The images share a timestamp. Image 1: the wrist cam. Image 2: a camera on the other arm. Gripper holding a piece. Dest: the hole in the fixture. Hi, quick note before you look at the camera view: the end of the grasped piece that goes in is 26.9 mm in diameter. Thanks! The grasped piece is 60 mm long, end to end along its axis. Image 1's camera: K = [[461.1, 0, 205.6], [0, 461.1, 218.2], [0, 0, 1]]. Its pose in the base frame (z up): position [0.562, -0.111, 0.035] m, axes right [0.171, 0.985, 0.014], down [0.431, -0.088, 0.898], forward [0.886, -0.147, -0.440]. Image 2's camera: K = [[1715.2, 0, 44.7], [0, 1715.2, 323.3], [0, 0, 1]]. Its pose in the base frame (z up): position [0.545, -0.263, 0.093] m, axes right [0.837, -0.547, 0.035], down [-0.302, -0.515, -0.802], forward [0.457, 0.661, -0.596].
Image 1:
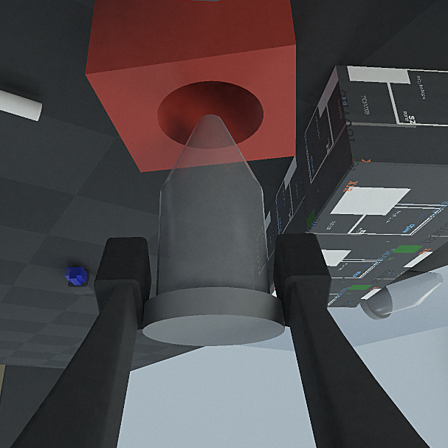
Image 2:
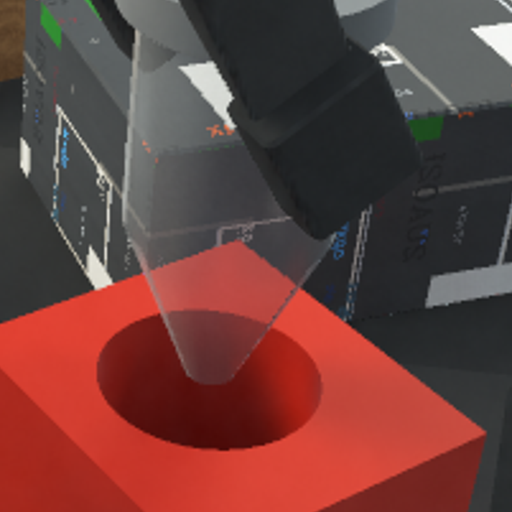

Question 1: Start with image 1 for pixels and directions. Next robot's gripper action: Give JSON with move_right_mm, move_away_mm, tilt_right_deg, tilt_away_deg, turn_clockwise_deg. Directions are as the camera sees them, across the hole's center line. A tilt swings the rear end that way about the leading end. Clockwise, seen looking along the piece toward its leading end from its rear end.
{"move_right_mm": 0.0, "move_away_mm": 0.0, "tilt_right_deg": 0, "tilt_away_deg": 0, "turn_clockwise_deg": 0}
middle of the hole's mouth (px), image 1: [210, 118]
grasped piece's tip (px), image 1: [210, 121]
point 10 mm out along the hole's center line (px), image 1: [210, 147]
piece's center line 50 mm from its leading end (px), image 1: [212, 291]
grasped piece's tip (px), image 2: [209, 369]
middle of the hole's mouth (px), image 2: [208, 376]
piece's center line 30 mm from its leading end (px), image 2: [232, 179]
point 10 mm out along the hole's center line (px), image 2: [215, 316]
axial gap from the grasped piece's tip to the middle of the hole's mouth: 1 mm
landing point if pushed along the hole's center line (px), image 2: [208, 376]
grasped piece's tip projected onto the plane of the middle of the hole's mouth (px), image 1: [210, 118]
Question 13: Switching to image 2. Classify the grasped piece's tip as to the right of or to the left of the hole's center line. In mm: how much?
0 mm
